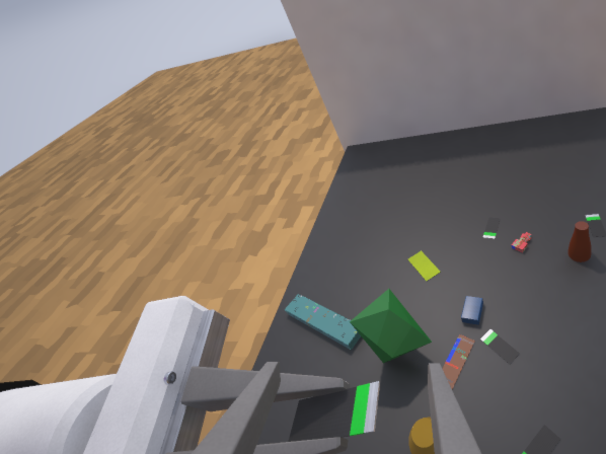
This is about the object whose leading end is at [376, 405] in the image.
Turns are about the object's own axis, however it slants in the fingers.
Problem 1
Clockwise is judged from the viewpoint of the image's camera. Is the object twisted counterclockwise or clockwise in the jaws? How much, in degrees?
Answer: clockwise, 12°
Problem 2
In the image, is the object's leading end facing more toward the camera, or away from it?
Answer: toward
